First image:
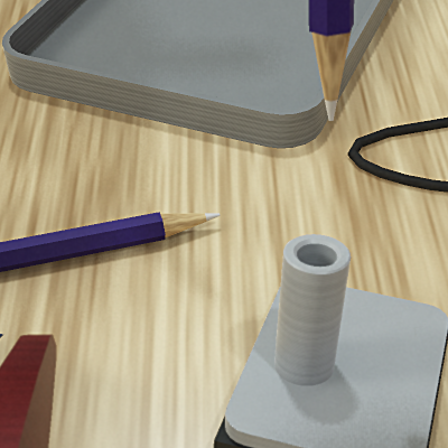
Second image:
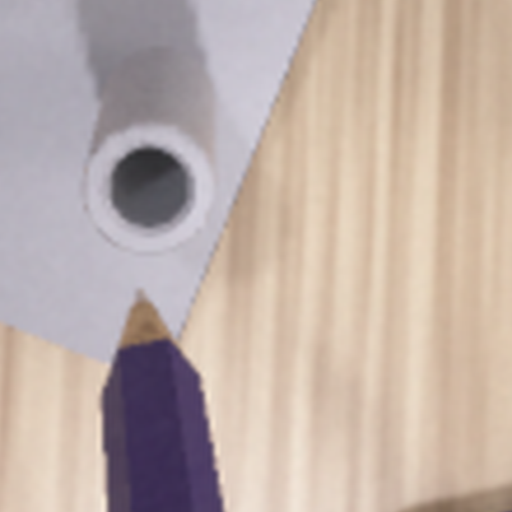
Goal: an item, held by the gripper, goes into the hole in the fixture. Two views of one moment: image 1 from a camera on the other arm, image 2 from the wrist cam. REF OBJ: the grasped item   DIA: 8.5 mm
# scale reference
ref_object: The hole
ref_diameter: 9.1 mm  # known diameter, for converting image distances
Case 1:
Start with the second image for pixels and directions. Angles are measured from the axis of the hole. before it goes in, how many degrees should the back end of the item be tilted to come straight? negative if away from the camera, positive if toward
+2°
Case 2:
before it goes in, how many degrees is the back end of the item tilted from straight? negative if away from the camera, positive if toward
-2°
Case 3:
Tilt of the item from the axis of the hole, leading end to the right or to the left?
left
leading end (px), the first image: [331, 120]
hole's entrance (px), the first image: [317, 252]
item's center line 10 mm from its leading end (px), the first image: [331, 69]
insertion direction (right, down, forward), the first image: [-0.04, 0.74, 0.67]
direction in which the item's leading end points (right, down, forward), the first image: [0.06, 0.76, 0.64]
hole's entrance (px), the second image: [148, 189]
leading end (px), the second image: [140, 293]
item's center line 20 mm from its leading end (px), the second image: [152, 398]
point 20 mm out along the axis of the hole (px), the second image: [140, 255]
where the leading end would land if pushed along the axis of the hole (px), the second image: [153, 181]
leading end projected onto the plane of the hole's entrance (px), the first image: [315, 255]
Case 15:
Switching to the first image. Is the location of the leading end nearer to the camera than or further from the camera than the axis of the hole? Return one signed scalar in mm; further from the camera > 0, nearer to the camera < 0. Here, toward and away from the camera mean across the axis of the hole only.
-1.1
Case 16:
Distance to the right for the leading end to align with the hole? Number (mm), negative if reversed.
0.3
